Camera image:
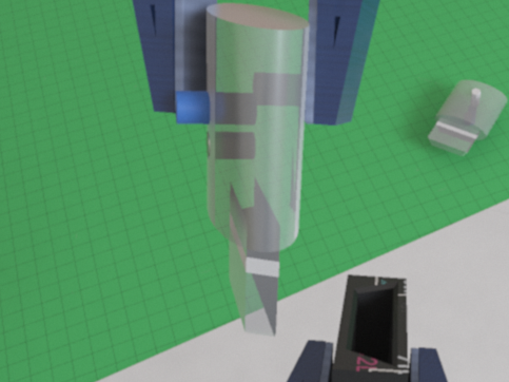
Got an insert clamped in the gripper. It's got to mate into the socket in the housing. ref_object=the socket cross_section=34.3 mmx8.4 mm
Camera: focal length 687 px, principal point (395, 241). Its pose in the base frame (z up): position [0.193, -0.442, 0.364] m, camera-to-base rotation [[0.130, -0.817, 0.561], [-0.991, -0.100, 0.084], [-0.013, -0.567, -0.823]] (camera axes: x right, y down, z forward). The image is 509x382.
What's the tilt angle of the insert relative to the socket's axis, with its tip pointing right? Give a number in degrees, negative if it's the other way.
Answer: -2

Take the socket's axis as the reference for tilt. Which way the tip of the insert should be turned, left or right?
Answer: It should be turned to the right.

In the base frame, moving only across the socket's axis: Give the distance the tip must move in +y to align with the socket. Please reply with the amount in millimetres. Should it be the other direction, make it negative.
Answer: -27.2

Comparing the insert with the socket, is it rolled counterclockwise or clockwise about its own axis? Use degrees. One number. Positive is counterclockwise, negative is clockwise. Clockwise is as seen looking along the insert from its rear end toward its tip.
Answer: 20

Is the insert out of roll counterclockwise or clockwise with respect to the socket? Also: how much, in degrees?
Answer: 20° counterclockwise

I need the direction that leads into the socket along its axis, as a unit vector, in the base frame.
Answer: [-0.54, 0.01, -0.84]

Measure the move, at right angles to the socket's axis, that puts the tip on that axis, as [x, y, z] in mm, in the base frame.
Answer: [1.8, -27.2, -1.6]

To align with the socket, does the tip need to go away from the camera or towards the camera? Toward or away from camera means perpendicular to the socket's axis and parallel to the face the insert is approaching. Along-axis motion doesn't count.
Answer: towards

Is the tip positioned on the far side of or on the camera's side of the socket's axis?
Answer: far side
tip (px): (249, 304)
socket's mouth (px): (374, 317)
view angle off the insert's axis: 61°

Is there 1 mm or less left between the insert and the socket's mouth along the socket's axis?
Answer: yes
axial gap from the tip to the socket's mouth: 0.9 mm
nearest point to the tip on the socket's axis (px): (374, 314)
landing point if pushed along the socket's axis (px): (249, 308)
